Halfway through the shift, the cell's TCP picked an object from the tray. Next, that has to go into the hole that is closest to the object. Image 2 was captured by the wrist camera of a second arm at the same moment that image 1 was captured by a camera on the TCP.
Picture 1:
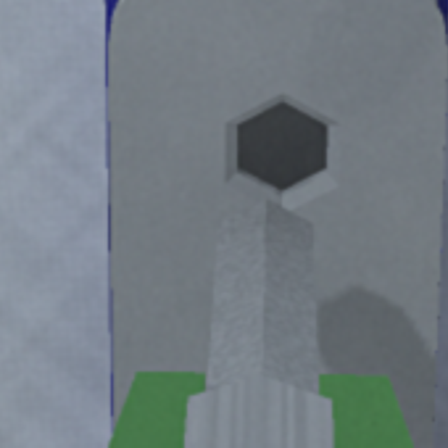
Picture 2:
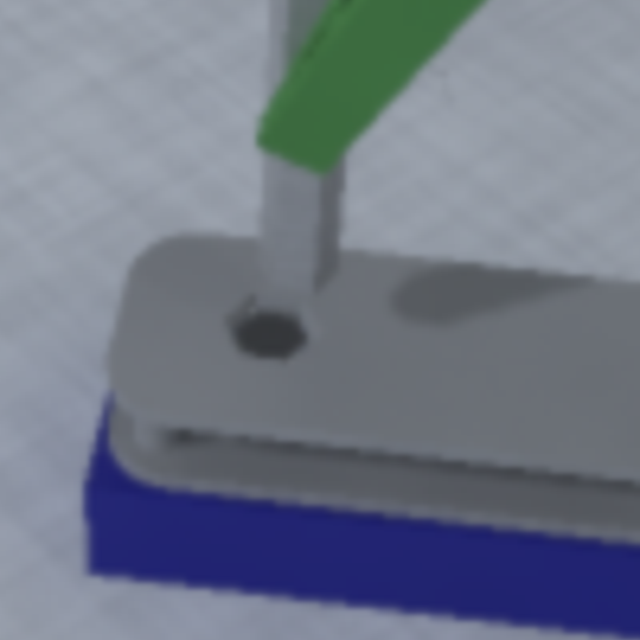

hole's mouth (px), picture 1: [282, 154]
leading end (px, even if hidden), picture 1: [265, 243]
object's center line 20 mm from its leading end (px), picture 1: [262, 400]
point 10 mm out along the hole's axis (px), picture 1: [283, 214]
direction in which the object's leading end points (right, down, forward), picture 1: [0.03, -0.28, 0.96]
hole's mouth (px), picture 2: [272, 326]
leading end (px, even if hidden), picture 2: [297, 271]
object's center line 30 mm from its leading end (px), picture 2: [311, 39]
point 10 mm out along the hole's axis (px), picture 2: [274, 258]
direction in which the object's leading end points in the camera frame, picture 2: [-0.07, 0.69, 0.72]
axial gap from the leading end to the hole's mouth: 9.9 mm
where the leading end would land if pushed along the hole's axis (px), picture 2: [294, 338]
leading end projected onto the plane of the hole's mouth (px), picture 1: [266, 183]
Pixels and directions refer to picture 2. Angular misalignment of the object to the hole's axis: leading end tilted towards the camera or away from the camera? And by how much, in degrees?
0°
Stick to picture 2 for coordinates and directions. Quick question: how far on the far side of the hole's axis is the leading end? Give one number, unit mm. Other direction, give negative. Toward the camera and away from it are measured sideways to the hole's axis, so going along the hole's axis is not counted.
-1.5
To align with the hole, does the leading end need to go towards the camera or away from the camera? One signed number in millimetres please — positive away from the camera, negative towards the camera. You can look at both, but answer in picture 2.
1.5
